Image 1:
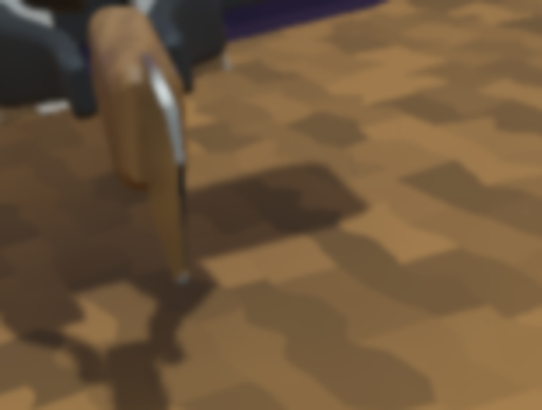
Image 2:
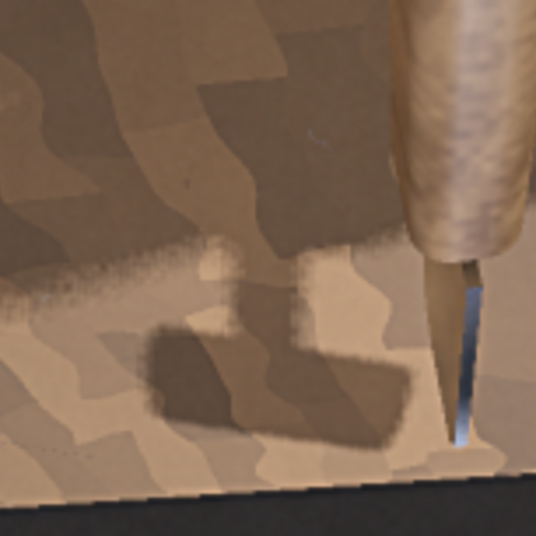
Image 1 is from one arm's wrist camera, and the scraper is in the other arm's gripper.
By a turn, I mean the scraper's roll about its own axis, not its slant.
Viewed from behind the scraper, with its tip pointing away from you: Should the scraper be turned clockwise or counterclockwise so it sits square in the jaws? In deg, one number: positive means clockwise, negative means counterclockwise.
10
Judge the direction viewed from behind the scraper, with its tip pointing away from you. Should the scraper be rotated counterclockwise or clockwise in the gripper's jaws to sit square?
clockwise
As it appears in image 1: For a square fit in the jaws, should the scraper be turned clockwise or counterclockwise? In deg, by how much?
10° counterclockwise
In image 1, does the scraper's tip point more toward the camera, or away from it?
toward
